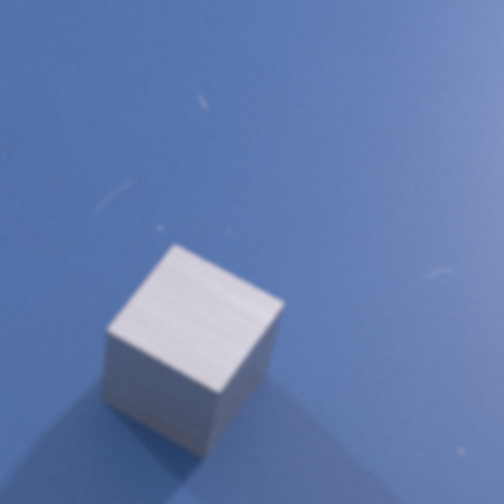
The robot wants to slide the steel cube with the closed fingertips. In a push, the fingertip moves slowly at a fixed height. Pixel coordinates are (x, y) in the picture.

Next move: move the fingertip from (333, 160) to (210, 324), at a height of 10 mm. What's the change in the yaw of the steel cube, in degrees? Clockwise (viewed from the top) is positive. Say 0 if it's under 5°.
0

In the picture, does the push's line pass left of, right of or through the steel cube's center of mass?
Through it

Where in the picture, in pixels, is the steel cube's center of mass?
(189, 352)

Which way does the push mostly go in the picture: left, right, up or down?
down
